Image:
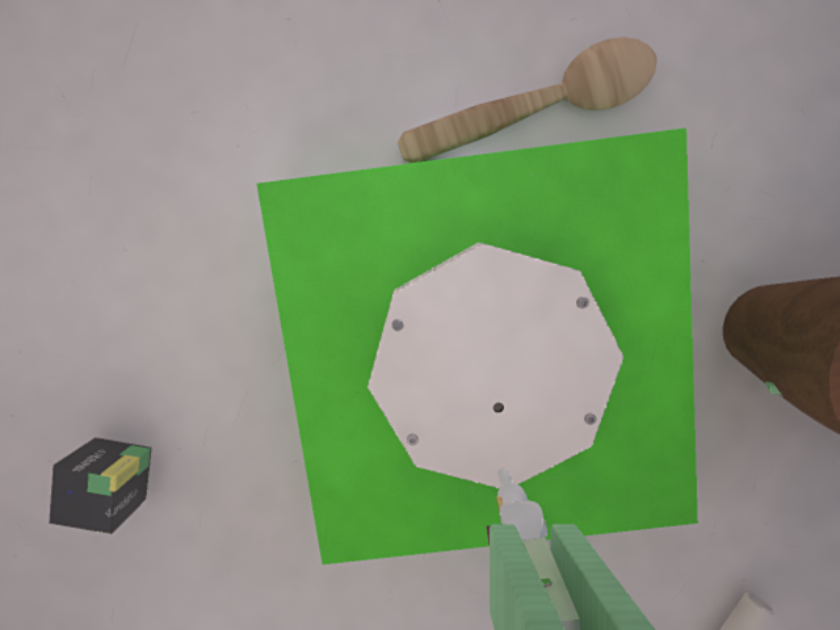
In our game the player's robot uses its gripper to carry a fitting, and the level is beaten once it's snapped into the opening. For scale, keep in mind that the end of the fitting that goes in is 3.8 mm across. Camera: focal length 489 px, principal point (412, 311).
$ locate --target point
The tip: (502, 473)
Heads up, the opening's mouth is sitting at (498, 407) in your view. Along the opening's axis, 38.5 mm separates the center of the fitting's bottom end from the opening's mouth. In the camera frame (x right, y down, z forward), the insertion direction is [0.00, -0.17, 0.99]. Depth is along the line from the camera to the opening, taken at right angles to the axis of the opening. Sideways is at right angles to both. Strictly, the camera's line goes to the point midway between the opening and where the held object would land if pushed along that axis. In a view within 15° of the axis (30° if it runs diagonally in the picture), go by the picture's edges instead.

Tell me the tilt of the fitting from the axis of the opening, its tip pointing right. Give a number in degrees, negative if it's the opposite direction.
0

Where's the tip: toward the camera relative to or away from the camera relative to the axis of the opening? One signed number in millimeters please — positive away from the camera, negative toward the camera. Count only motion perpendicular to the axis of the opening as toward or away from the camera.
5
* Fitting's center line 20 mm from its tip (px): (516, 509)
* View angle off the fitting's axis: 30°
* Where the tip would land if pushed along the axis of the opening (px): (485, 424)
